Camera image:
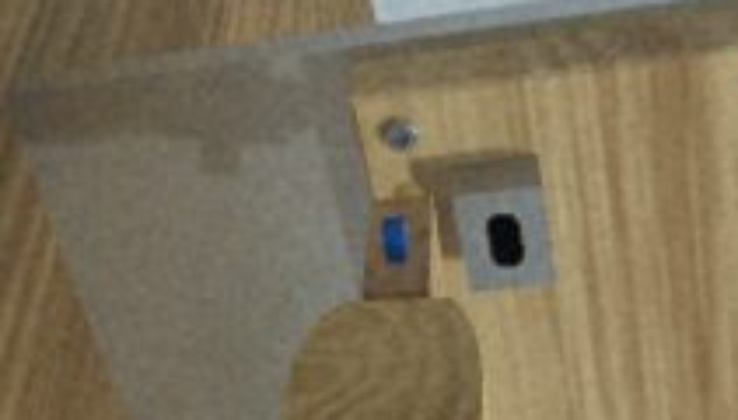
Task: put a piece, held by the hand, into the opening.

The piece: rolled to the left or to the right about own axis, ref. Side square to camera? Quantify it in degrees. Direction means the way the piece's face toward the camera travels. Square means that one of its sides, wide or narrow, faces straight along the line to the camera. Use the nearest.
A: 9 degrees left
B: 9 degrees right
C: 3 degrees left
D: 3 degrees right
A
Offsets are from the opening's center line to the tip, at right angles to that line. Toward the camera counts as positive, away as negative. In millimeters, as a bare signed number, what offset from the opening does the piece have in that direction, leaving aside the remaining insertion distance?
7.5
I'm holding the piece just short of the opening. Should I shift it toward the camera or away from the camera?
I should shift it away from the camera.
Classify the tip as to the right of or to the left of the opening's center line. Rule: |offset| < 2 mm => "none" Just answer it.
Left
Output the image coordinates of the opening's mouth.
[505, 240]
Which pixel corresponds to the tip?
[411, 208]
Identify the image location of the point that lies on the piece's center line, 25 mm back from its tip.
[401, 366]
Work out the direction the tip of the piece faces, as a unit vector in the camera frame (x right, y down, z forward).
[0.06, -0.50, 0.87]
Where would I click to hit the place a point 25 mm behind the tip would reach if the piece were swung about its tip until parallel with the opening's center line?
[409, 363]
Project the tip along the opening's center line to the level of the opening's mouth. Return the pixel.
[411, 194]
